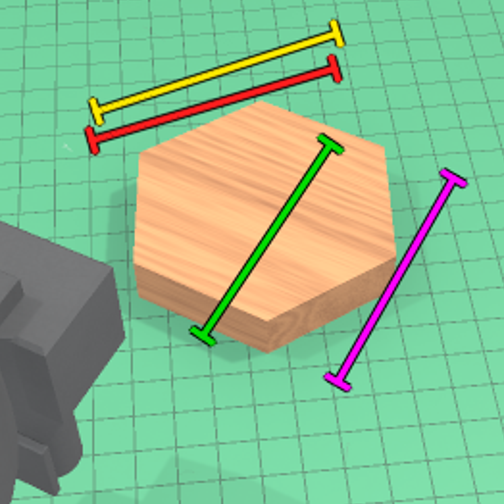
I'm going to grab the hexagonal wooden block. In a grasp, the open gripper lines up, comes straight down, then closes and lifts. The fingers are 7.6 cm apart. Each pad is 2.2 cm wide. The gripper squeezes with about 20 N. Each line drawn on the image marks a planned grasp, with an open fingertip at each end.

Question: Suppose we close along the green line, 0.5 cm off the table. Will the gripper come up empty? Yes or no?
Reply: No
